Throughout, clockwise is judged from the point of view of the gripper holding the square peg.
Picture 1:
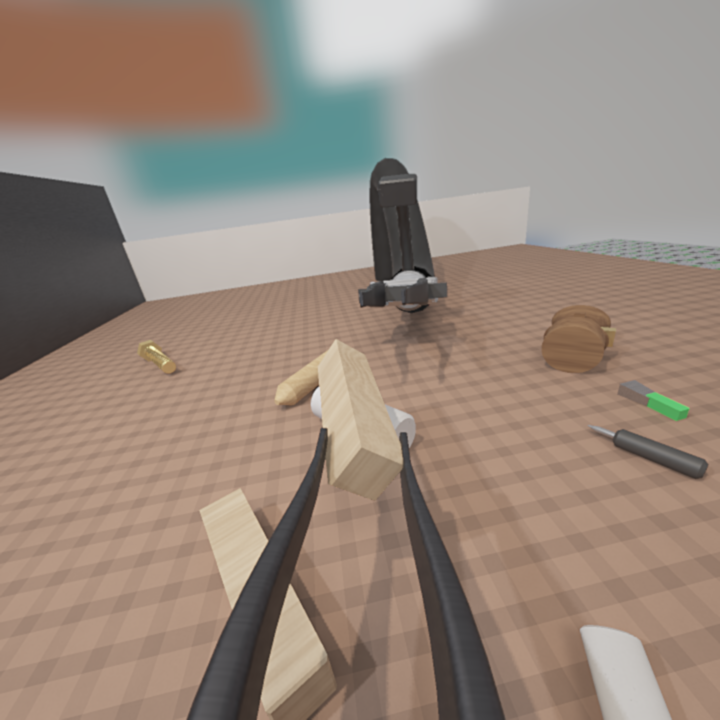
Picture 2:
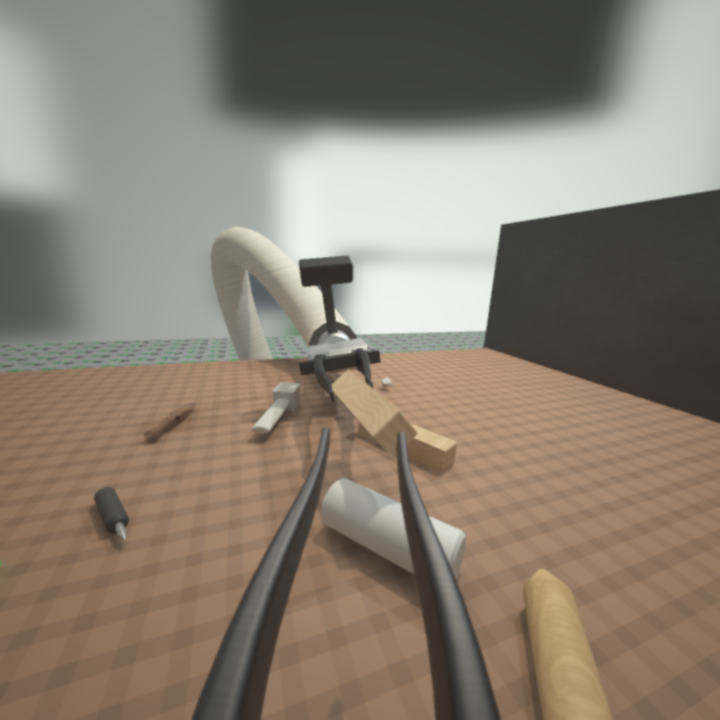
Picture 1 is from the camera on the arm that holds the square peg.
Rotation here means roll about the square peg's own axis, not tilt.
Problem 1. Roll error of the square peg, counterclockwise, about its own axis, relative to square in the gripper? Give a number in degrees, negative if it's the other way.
-32
